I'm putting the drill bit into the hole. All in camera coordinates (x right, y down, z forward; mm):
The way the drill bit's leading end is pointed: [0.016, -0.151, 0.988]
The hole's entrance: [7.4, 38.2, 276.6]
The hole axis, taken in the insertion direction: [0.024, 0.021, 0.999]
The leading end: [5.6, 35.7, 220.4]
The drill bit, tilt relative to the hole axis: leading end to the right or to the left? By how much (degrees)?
0°

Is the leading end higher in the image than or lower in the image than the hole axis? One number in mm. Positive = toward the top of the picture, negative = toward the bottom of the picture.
1

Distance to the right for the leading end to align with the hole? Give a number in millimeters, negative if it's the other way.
0

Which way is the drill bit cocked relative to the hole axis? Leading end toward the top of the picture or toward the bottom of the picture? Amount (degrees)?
10° up
